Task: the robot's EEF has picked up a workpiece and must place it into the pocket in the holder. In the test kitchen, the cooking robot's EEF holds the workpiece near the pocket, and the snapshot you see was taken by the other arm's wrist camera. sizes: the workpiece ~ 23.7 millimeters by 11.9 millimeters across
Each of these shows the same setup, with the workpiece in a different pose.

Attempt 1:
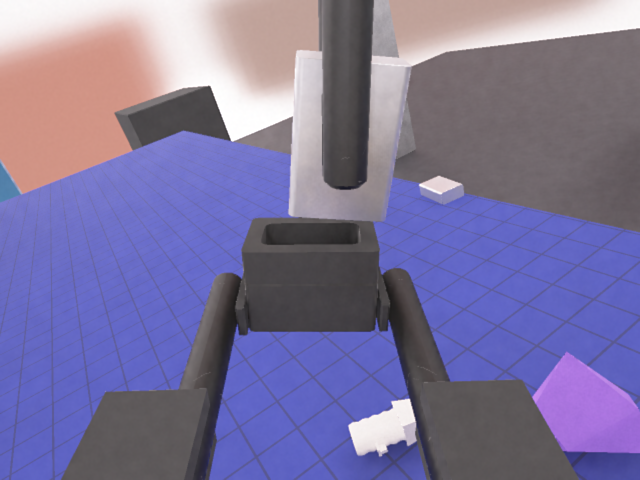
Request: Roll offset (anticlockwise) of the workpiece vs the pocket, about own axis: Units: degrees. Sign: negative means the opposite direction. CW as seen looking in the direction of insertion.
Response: 2
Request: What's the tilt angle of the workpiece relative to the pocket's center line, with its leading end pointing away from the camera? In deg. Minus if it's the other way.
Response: 4
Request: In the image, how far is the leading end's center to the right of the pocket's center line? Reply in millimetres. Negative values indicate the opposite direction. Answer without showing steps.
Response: 6.4
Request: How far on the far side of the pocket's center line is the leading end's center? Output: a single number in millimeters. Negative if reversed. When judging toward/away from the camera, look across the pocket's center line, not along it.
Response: -0.5
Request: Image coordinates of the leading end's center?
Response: (336, 208)
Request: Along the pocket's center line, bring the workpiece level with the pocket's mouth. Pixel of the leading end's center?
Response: (336, 233)

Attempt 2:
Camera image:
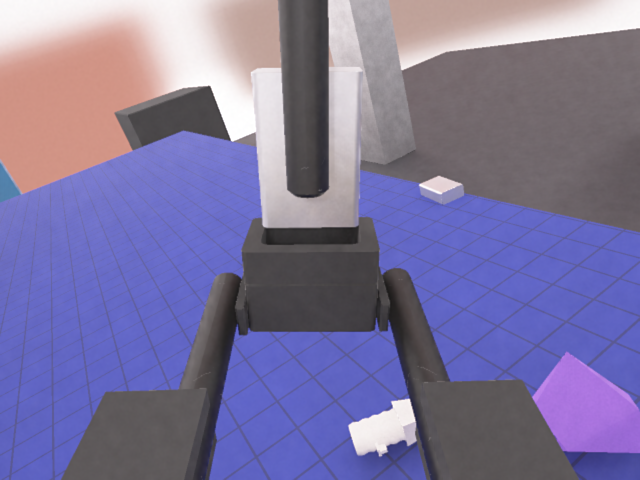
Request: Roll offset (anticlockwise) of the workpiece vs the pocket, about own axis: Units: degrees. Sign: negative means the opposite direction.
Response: 0
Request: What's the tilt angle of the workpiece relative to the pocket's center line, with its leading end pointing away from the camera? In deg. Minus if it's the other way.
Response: 0
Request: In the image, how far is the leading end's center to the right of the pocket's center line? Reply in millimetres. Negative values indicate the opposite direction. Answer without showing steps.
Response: 0.0
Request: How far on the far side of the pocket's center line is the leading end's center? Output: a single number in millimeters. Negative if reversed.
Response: 0.0
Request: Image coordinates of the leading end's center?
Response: (310, 218)
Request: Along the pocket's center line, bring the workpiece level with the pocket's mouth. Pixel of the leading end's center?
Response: (311, 233)

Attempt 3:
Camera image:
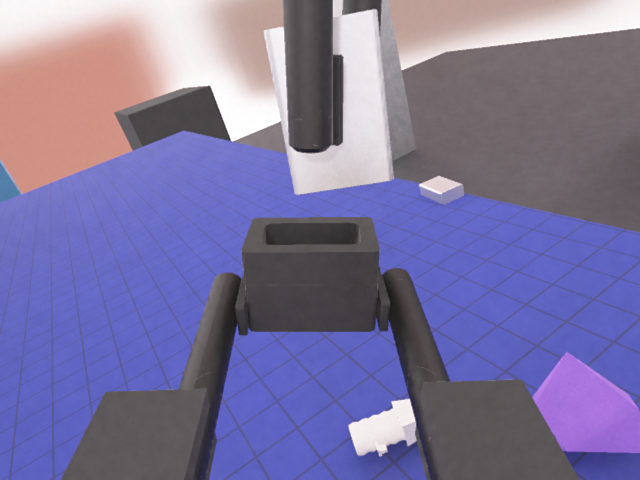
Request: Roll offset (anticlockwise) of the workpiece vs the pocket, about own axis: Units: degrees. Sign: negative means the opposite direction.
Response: -1
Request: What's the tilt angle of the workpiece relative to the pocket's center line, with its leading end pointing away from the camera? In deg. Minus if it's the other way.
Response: -4
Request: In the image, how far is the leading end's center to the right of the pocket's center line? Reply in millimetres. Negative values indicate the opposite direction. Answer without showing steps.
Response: 8.2
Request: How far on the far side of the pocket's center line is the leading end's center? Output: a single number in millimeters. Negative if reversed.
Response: -0.2
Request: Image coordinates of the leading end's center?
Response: (343, 181)
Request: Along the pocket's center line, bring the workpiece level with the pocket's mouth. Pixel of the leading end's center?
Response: (342, 233)

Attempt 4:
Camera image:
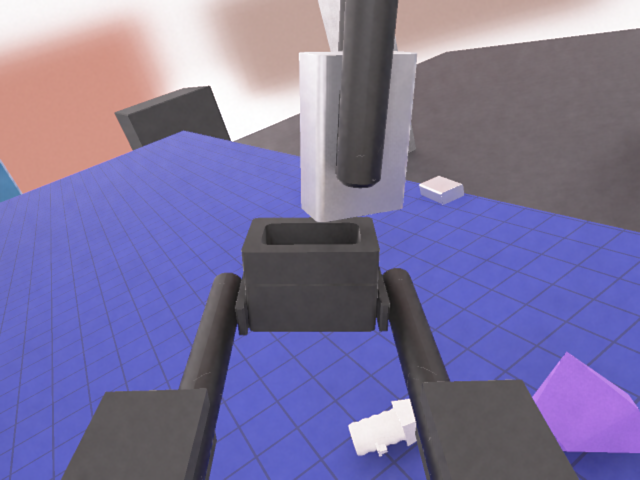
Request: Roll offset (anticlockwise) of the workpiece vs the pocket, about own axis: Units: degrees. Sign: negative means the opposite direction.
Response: 25
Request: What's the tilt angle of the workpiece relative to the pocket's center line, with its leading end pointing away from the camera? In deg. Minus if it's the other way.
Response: 0
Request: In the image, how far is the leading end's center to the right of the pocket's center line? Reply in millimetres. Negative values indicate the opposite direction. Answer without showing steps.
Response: 10.4
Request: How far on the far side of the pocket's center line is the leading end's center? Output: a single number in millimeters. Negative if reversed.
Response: -1.0
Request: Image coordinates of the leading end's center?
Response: (352, 207)
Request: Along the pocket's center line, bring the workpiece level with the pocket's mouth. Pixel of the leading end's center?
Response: (351, 234)

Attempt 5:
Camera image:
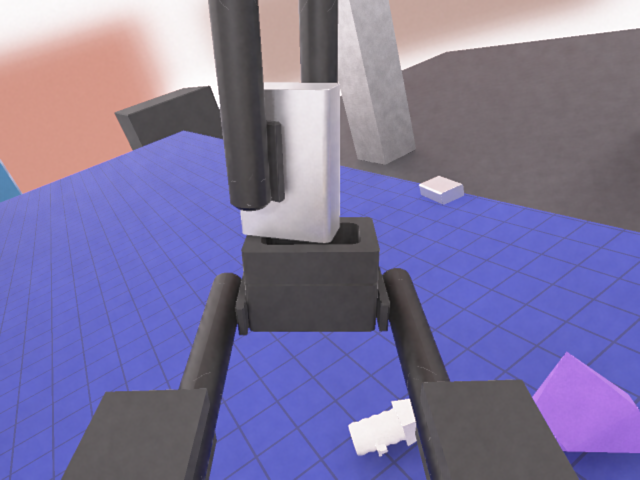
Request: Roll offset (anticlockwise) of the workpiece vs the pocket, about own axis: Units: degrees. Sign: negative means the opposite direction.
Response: -15
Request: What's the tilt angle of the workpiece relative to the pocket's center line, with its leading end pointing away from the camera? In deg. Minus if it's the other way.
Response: 0
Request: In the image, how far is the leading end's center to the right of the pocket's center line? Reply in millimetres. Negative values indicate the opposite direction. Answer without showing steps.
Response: -5.1
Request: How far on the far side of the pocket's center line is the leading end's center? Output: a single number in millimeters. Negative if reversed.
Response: 0.9
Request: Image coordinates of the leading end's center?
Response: (291, 229)
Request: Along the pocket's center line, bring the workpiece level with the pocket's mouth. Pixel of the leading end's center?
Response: (291, 232)

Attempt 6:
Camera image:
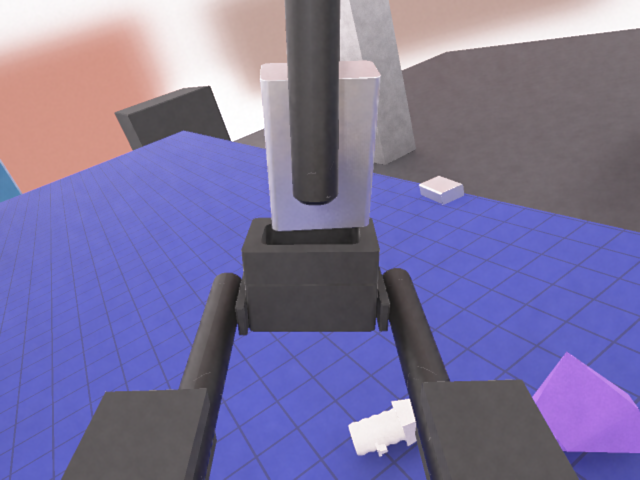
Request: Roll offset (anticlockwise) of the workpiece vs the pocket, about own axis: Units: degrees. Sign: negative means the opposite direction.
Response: 5
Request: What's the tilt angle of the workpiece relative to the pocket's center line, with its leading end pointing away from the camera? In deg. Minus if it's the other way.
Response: 11
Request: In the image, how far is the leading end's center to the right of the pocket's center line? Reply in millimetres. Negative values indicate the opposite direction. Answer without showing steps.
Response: 2.2
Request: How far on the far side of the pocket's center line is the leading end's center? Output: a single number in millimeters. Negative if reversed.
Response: -1.2
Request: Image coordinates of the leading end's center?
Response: (319, 215)
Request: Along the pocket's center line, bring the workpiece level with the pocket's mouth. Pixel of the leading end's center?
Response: (319, 234)
